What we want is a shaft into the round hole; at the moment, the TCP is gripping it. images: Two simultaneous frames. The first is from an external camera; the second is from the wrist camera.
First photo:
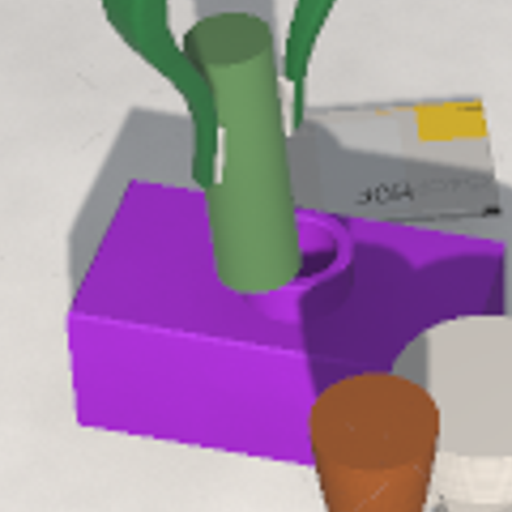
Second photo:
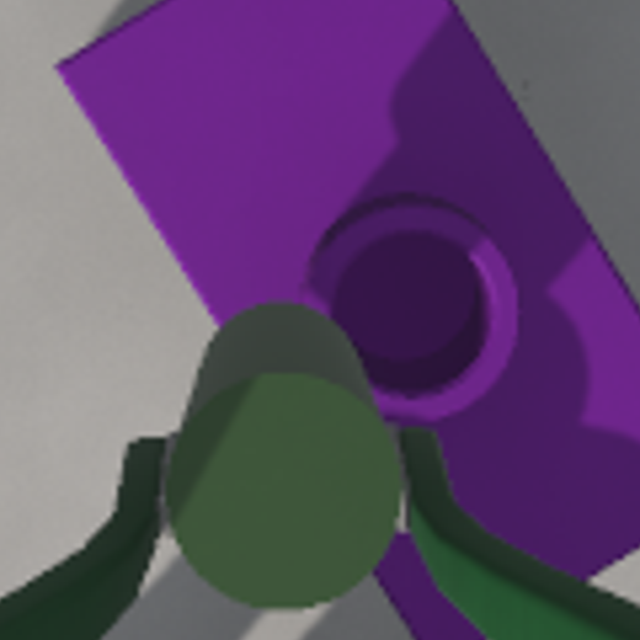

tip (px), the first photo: [259, 265]
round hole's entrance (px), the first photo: [295, 246]
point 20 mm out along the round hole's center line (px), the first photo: [292, 181]
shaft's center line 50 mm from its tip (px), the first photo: [233, 82]
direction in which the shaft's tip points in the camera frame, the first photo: [0.04, 0.82, 0.57]
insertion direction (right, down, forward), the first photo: [-0.04, 0.78, 0.63]
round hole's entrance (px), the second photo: [413, 313]
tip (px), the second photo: [280, 384]
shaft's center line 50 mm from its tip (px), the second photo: [283, 464]
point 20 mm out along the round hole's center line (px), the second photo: [428, 351]
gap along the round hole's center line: 9 mm
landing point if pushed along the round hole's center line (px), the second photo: [279, 365]
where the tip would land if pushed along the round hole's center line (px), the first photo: [260, 295]
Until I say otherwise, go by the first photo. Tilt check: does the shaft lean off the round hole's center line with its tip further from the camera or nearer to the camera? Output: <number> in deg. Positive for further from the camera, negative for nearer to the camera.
-4
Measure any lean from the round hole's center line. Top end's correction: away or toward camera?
toward
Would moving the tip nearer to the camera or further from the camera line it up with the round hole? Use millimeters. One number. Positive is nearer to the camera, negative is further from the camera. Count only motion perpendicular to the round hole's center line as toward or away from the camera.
-15
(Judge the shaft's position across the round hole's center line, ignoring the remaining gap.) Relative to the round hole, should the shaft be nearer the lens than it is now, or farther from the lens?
Farther
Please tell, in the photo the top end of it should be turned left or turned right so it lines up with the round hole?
right
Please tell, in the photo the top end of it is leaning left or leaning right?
left
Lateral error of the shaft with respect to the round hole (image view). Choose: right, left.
Left
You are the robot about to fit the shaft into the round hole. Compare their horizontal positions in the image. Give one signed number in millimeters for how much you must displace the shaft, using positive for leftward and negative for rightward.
-8 mm
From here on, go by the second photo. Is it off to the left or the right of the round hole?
left
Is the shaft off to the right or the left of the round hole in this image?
The left
